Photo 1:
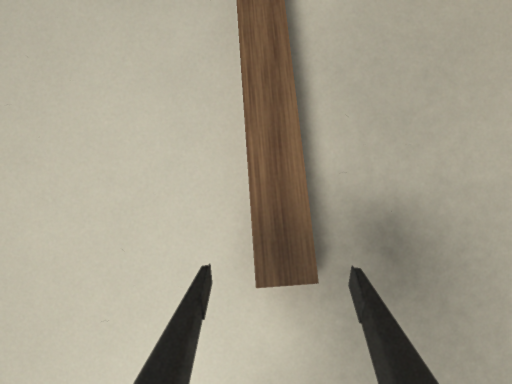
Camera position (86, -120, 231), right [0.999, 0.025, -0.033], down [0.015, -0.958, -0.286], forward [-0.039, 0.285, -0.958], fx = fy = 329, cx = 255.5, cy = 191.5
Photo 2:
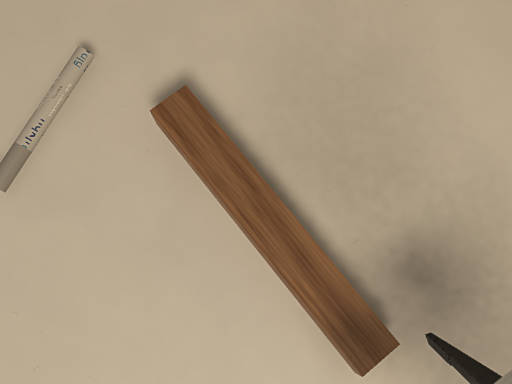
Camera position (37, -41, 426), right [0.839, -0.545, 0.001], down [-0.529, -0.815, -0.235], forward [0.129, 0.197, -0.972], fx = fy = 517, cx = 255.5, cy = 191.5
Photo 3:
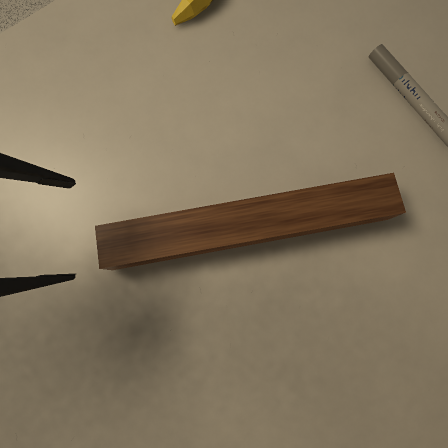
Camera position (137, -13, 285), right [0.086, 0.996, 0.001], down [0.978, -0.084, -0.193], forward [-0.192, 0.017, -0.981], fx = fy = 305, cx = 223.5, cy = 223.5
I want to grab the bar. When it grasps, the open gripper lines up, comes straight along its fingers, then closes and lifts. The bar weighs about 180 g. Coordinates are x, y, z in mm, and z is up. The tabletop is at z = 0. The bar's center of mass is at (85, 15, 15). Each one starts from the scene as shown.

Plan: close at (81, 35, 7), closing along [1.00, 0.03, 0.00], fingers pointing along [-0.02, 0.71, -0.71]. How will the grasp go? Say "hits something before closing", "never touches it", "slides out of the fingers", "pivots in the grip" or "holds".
holds

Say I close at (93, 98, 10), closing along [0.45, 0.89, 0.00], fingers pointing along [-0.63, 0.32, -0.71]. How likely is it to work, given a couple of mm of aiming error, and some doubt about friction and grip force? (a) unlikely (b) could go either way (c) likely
a

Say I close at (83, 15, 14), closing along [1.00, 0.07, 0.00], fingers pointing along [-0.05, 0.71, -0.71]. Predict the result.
It's held firmly, and lifts cleanly.

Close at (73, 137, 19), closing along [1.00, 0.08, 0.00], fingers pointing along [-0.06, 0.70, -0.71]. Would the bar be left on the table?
No.

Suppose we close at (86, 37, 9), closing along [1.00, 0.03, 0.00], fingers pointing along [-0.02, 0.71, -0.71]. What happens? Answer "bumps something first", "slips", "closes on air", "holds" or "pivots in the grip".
holds

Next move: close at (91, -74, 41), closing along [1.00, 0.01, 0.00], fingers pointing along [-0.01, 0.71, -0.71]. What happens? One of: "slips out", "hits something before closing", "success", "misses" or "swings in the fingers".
misses

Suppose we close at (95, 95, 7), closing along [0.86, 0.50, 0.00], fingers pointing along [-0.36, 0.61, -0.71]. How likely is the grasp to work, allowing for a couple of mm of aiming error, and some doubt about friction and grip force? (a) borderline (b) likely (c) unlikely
c

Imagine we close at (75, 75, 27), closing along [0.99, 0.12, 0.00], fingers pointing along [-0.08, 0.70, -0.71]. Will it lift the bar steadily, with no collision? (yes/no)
yes

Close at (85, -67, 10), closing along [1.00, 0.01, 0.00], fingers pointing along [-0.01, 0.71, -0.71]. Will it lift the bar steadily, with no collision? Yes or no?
Yes
